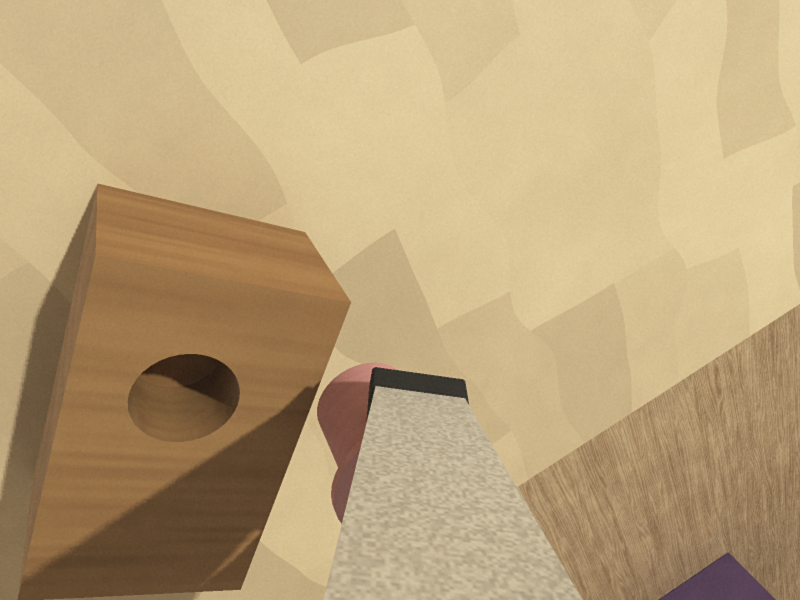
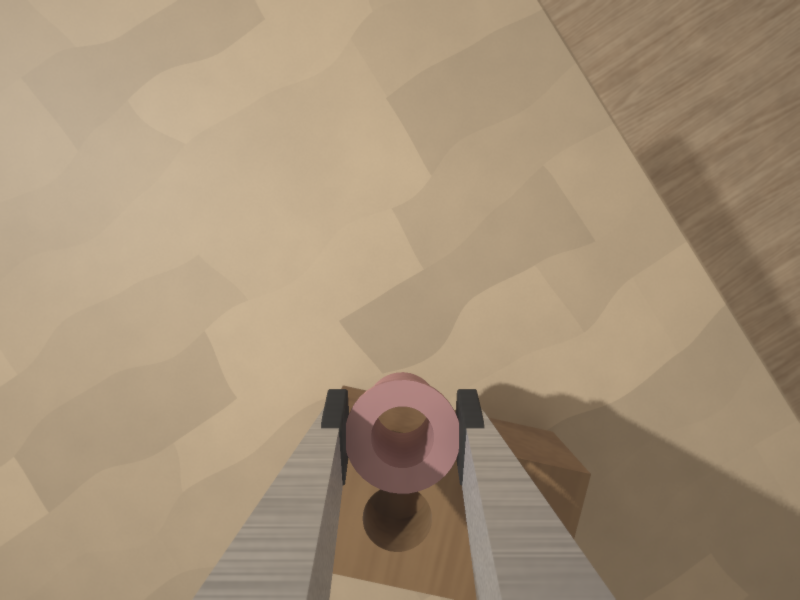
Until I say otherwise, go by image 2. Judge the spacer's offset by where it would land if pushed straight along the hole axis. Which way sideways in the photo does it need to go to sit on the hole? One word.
left
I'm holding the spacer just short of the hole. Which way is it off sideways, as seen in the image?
Right.
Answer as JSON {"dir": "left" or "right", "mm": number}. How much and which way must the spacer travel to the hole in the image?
{"dir": "left", "mm": 2}
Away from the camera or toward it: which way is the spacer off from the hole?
toward
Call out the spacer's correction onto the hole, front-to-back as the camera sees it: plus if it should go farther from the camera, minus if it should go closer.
+43 mm
